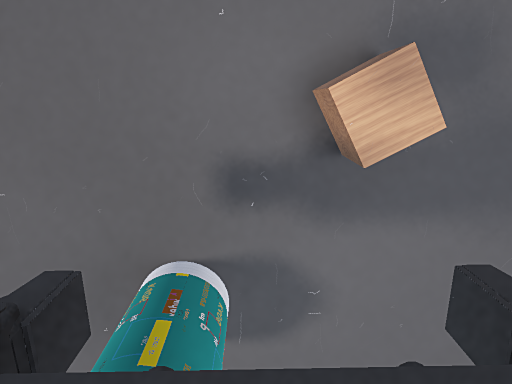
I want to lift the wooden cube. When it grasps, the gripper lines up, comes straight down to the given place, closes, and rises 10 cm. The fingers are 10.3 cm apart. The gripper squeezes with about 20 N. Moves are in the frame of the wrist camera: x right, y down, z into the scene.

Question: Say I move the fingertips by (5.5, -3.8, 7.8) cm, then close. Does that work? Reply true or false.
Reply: false
